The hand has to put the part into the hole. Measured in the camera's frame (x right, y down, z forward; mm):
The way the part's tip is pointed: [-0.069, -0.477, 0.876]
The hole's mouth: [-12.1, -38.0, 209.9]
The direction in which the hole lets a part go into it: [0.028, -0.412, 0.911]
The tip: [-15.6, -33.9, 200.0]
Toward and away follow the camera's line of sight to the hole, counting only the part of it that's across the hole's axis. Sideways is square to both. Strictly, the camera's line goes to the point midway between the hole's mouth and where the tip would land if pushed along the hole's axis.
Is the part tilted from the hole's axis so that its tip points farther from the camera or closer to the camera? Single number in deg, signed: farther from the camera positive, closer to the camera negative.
-2

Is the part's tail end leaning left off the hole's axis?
no

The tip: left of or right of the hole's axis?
left
